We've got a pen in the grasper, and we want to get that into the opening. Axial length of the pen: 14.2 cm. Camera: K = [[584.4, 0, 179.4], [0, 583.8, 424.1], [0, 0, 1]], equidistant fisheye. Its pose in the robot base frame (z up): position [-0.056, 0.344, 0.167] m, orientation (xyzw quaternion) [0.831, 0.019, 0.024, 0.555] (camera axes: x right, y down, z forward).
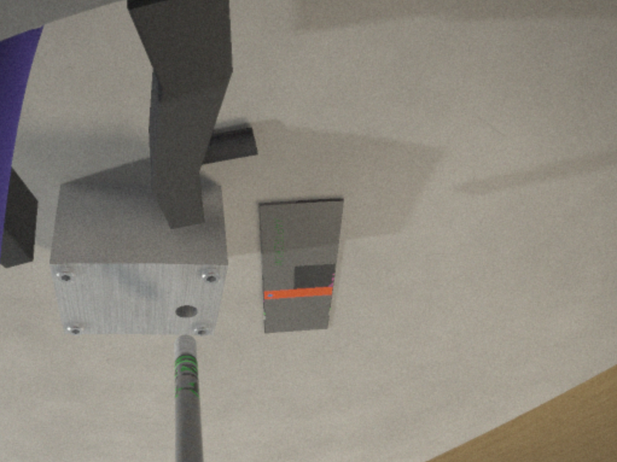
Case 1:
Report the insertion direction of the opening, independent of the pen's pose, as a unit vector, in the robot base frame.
[0.00, 0.00, -1.00]
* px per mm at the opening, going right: 2.6
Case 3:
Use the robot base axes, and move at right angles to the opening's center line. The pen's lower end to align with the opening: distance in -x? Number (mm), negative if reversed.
-1
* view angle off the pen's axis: 32 degrees
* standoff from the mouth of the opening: 14 mm
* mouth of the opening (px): (186, 311)
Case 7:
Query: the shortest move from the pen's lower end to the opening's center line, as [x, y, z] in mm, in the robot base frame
[0.8, -0.1, 0.0]
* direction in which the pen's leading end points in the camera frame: [-0.01, -0.64, 0.77]
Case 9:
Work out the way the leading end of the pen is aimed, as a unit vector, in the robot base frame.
[0.03, -0.46, -0.89]
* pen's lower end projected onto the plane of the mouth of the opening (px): (184, 311)
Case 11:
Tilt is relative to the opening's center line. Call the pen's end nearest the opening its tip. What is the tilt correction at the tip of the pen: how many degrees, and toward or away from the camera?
28° toward the camera
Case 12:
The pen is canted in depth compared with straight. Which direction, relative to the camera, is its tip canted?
Away from the camera
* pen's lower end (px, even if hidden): (185, 342)
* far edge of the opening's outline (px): (186, 317)
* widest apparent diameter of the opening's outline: 23 px
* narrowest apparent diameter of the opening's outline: 13 px
